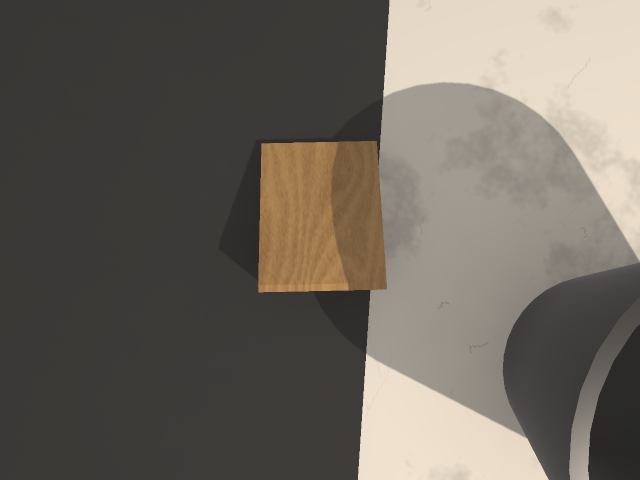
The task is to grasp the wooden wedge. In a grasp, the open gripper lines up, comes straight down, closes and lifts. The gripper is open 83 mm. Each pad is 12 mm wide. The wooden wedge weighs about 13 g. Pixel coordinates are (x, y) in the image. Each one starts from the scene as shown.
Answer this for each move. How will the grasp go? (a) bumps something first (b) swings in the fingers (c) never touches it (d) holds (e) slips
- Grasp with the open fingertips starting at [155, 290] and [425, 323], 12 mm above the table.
a
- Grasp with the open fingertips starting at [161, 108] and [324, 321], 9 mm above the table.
e
